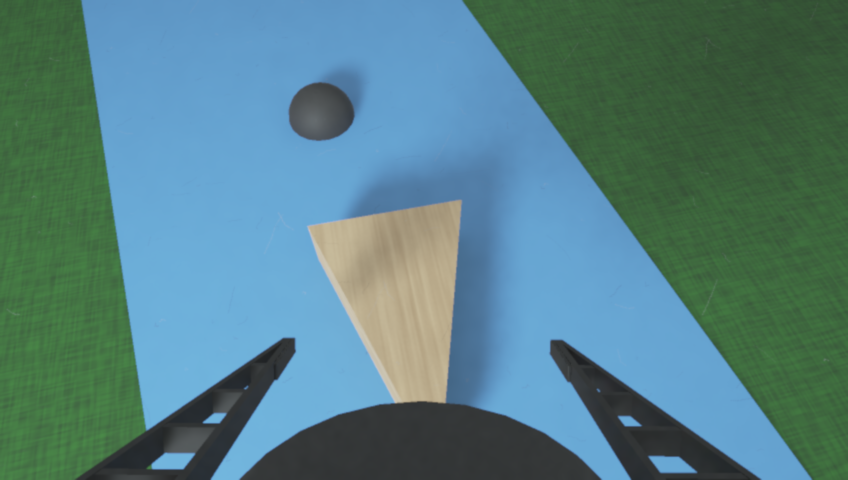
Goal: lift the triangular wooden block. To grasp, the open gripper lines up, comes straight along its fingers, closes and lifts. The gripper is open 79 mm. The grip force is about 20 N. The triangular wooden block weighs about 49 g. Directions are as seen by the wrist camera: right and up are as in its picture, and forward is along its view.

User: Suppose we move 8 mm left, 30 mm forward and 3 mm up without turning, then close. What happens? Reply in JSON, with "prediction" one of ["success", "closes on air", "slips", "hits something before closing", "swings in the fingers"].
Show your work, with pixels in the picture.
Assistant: Open fingertips: (292, 320) and (507, 322)
Their height above the table: 21 mm
Way in: clear.
The fingers overlap it by 10 mm from their tips.
Width at the pads: 35 mm
Once gripped, the pads press on it about 20° from head-on.
Weight: about 49 g
Center of mass: (401, 299)
The pads can hold that.
Answer: {"prediction": "success"}

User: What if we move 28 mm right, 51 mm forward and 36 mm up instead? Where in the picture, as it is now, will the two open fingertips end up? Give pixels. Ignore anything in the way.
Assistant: (393, 231) and (588, 232)

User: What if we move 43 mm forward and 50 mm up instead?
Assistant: (321, 195) and (524, 197)

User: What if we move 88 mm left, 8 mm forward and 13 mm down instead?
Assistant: (30, 381) and (273, 383)

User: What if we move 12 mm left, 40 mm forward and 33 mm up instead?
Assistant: (289, 239) and (494, 240)
